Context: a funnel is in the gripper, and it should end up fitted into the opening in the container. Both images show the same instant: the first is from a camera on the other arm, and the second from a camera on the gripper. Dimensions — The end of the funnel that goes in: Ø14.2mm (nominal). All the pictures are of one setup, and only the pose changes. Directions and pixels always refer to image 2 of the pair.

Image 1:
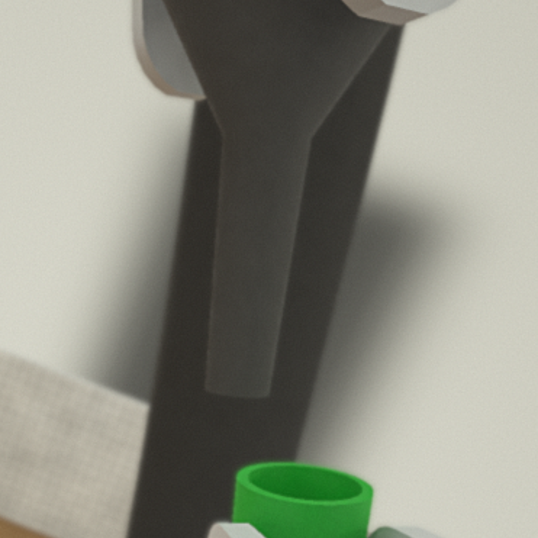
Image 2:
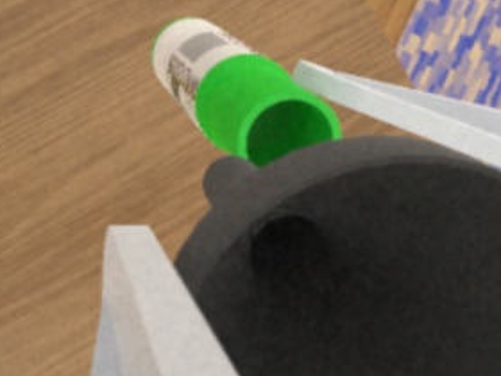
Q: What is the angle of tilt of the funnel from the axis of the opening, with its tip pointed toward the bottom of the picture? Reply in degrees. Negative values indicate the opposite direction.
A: 2

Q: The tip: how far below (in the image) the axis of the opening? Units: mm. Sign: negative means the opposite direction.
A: 4.8

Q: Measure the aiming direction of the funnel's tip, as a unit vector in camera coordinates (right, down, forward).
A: [-0.03, -0.22, 0.97]

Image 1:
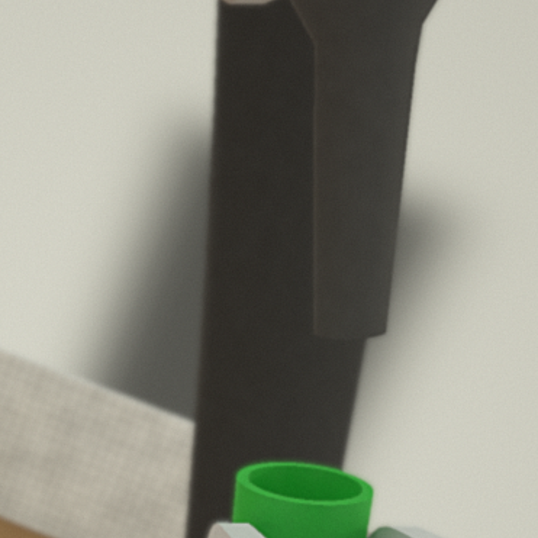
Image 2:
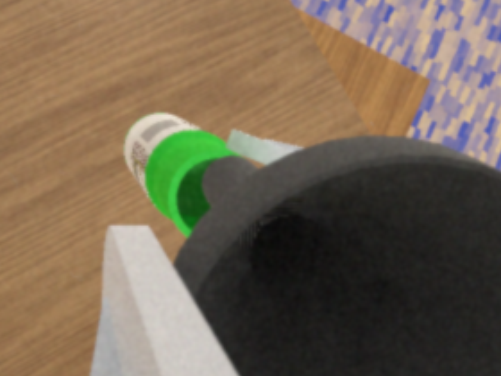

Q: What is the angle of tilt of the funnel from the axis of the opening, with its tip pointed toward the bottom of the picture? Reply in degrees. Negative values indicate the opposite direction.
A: -7

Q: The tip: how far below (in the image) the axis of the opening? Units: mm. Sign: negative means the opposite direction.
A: -7.1

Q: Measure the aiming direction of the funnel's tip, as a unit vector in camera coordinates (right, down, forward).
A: [-0.03, -0.22, 0.97]
